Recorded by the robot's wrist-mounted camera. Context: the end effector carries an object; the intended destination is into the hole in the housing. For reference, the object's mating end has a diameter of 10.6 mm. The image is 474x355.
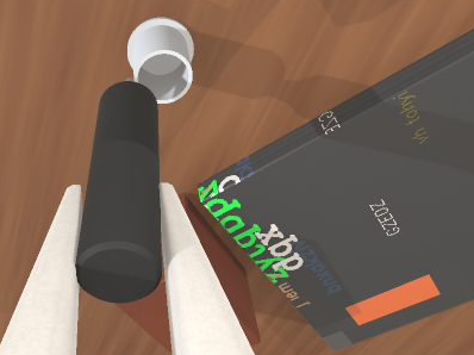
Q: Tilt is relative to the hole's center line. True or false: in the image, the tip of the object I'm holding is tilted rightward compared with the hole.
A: True

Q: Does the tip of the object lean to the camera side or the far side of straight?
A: It leans to the far side, by 2.7°.

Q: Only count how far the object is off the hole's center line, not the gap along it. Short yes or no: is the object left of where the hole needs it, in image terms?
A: Yes
